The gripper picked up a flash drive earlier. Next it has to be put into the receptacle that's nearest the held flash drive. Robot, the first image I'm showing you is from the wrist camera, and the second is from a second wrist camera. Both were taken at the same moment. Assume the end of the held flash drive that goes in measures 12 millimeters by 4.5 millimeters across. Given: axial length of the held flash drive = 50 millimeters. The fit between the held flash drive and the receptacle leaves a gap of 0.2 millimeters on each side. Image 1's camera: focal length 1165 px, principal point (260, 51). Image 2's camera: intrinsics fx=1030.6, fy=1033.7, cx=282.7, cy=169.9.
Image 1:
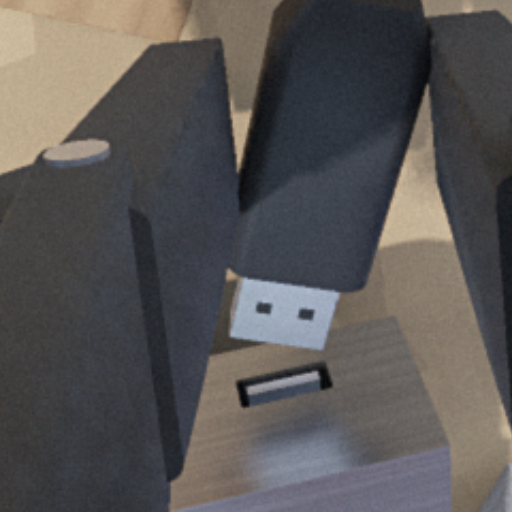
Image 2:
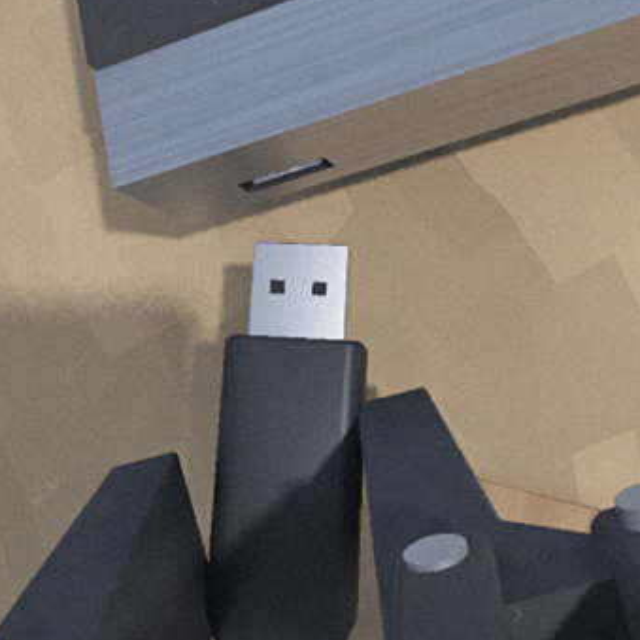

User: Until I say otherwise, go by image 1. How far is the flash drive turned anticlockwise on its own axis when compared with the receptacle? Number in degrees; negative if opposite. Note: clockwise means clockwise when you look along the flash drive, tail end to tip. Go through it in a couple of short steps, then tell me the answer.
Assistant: Across its tip, its midline runs from (229, 325) to (322, 338)
Matched to the receptacle, that would run from (230, 332) to (321, 331)
So it's rolled about 12° clockwise
Answer: -12
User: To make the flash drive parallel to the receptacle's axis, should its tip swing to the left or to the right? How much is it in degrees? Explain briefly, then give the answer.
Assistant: Tip at (276, 331)
30 mm back along its center line: (325, 140)
If it were straight, that would be at (253, 143)
The difference has a component of 72.8 px to the right
At about 8.83 px/mm, that's 72.8 / 8.83 = 8.2 mm
Its tail end leans asin(8.2 / 30) = 16° that way, so its tip points to the left
Answer: 16 deg right
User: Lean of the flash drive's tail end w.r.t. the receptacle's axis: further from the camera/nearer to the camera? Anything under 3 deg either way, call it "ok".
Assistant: ok
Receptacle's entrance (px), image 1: (283, 384)
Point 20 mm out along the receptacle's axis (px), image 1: (270, 272)
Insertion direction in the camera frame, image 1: [0.09, 0.84, 0.54]
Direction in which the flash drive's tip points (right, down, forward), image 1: [-0.18, 0.85, 0.50]
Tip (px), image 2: (303, 245)
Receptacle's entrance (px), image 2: (286, 175)
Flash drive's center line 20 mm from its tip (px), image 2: (293, 406)
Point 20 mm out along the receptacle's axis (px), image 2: (319, 324)
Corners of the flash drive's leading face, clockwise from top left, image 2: (254, 240), (348, 244), (351, 250), (259, 247)
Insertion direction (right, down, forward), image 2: [-0.20, -0.93, 0.32]
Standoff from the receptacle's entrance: 9.7 mm
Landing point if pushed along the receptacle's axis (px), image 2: (287, 175)
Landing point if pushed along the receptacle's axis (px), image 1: (282, 384)
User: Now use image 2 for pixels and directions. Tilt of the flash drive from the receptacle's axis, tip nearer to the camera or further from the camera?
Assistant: Nearer
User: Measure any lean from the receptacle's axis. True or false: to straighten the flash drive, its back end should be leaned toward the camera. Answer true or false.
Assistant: true
